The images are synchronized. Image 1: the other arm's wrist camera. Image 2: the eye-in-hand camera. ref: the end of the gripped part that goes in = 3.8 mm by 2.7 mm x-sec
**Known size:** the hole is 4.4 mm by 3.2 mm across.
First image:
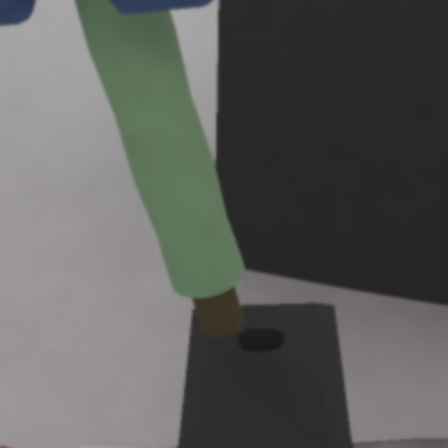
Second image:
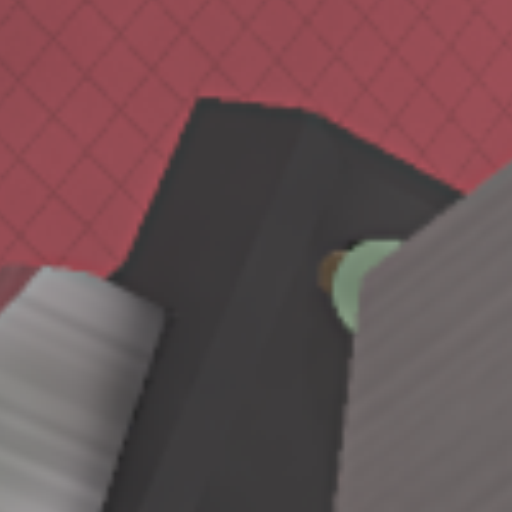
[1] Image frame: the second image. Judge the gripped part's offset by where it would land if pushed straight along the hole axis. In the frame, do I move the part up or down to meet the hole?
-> up

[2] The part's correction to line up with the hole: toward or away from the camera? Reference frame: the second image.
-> Away

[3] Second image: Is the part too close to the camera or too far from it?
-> Too close

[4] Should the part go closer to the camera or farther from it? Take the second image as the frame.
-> Farther

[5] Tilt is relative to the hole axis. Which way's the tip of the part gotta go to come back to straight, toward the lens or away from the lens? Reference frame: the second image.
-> Toward

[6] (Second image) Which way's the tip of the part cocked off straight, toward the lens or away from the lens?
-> Away
